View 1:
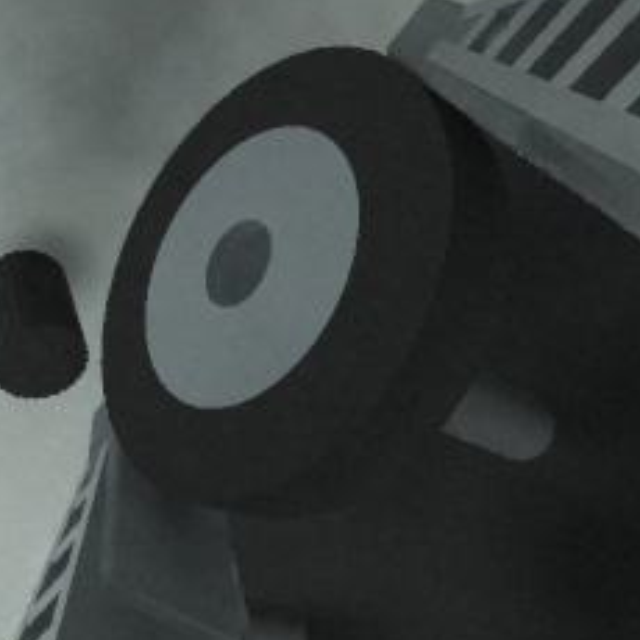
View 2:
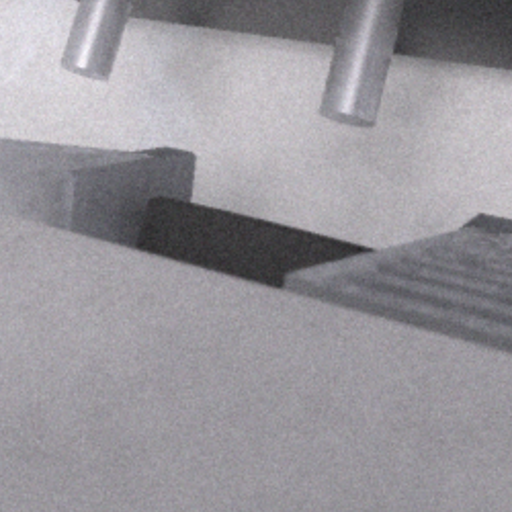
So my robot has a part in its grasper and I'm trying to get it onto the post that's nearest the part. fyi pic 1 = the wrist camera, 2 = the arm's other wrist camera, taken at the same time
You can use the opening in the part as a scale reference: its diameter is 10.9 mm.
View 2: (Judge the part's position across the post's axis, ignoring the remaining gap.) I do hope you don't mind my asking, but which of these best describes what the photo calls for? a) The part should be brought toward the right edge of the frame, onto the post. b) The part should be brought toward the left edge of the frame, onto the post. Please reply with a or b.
a
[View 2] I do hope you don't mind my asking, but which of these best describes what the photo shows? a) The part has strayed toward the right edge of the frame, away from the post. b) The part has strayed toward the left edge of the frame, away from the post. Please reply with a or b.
b
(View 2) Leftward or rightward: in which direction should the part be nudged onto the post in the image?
Rightward
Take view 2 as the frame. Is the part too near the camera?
No
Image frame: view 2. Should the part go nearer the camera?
Yes
